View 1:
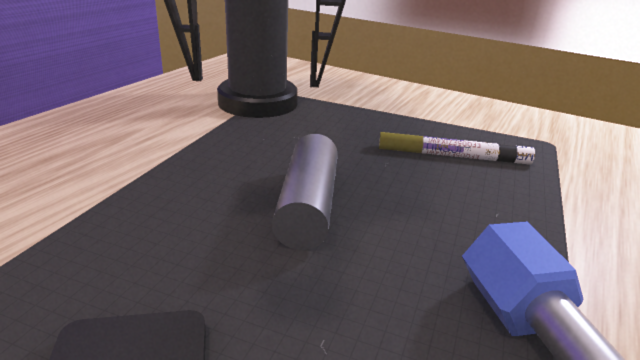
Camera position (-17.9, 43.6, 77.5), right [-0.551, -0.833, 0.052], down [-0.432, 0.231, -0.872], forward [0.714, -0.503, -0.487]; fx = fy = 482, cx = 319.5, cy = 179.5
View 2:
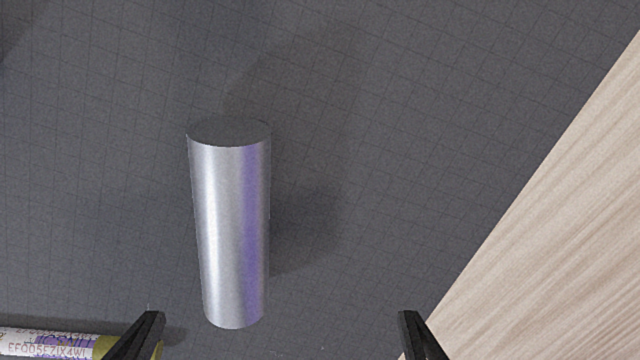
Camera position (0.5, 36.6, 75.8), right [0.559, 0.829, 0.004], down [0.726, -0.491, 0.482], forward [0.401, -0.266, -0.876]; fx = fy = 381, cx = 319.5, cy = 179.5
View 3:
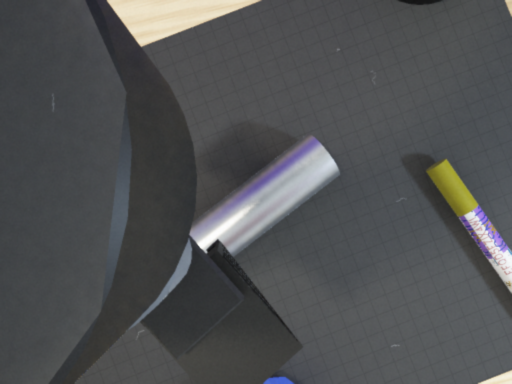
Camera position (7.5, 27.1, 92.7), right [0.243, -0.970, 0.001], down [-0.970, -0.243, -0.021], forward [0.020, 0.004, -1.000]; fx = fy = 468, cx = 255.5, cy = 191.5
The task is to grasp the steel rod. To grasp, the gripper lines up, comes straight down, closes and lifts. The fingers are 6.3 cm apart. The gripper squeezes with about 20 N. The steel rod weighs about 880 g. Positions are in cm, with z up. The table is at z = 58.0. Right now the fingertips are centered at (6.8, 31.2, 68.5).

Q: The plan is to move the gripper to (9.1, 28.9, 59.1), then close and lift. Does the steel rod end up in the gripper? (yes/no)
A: no

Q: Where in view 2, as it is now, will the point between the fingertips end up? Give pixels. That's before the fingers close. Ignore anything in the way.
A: (286, 217)

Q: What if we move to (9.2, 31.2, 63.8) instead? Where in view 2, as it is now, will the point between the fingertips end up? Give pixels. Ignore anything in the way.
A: (326, 257)

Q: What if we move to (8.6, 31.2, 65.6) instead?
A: (317, 279)

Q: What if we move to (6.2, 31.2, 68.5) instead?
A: (267, 302)
